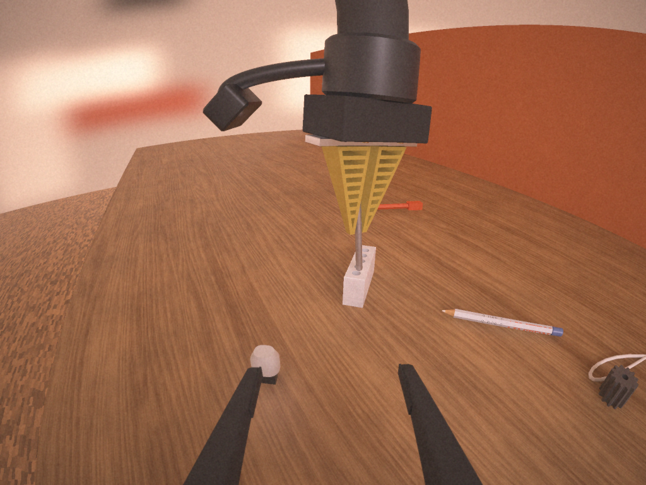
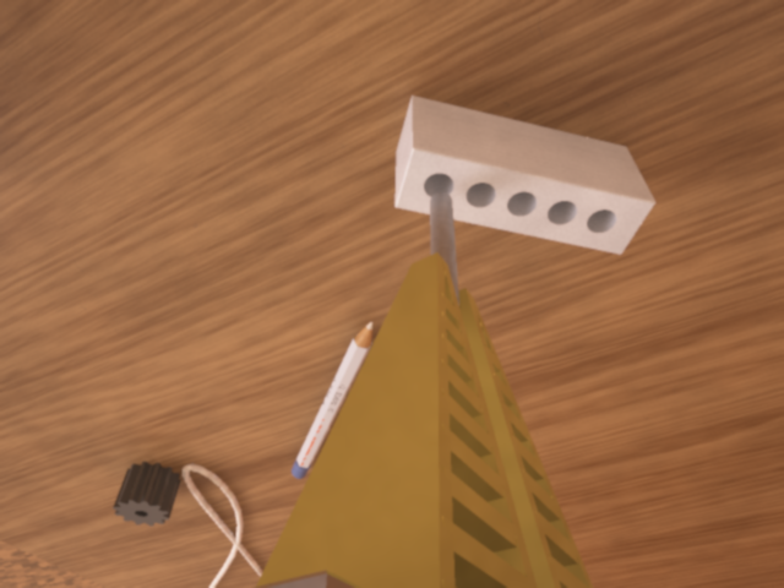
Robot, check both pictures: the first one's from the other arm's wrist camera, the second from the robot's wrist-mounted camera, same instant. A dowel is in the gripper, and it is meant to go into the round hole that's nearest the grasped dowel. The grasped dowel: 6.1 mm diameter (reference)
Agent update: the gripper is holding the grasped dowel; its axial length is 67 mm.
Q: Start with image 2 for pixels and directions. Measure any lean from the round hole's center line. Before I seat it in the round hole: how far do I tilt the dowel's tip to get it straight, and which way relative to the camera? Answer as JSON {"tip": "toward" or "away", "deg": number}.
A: {"tip": "toward", "deg": 5}
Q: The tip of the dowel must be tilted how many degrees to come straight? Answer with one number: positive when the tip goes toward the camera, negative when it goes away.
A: +5°
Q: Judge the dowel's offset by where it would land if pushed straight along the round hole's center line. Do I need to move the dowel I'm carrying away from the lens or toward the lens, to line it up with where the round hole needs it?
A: I need to move it toward the lens.
